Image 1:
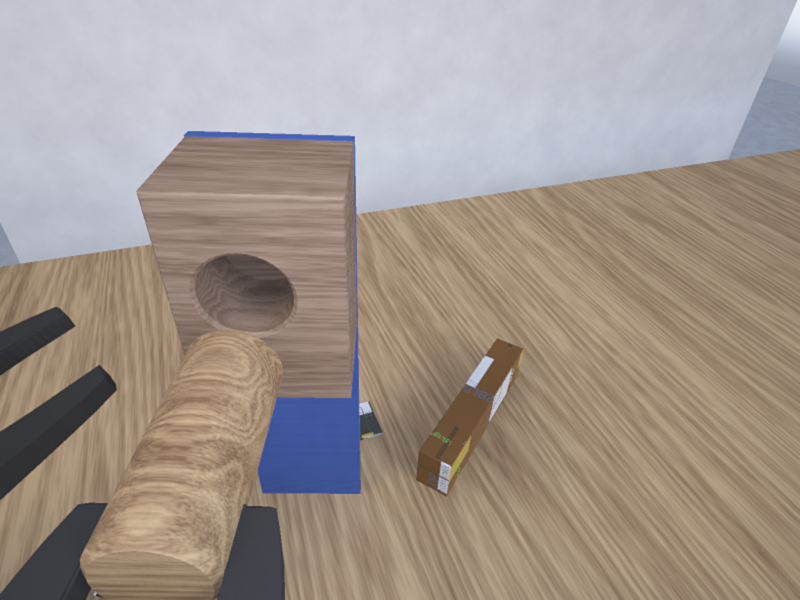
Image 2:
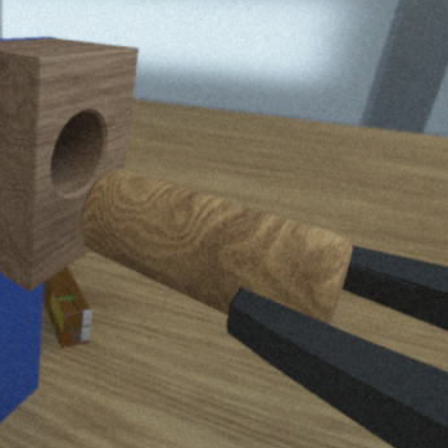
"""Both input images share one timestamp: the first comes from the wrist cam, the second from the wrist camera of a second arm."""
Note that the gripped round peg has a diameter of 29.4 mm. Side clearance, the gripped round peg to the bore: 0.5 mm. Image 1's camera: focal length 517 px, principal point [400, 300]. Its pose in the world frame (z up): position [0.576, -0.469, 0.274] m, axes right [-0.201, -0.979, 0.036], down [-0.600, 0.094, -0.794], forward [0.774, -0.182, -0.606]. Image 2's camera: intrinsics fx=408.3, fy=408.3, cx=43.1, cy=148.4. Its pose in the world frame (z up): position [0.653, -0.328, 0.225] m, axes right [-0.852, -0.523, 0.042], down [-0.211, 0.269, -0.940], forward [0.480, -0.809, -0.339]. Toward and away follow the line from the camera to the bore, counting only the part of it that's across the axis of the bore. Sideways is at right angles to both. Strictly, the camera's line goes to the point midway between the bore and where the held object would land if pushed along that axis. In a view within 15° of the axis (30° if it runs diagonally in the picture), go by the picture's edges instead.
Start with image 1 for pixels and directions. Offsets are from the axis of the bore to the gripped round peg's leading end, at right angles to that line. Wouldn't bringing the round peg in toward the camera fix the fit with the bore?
Yes
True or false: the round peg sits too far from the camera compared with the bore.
True
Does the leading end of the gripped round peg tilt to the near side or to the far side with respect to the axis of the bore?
far side
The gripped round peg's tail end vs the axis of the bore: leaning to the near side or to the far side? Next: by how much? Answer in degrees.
near side, 1.9°
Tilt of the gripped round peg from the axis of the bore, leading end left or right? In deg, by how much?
right, 1.8°
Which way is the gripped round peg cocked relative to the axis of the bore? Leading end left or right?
right
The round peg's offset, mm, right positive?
4.3 mm
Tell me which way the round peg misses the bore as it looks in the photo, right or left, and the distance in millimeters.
Right, 4.3 millimeters
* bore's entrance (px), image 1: [244, 298]
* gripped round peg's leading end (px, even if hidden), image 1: [236, 363]
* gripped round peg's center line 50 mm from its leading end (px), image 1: [180, 508]
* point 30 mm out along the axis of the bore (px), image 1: [218, 366]
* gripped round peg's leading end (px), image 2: [103, 208]
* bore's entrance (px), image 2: [81, 154]
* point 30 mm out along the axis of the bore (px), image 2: [158, 180]
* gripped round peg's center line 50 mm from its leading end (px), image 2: [258, 267]
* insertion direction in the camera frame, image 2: [-0.74, -0.26, 0.62]
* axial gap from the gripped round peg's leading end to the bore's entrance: 12.5 mm
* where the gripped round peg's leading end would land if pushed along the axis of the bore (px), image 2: [75, 196]
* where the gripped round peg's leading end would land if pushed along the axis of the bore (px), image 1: [245, 336]
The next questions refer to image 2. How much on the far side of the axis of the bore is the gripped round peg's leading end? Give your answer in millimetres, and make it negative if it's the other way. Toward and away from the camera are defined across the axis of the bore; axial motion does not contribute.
5.8
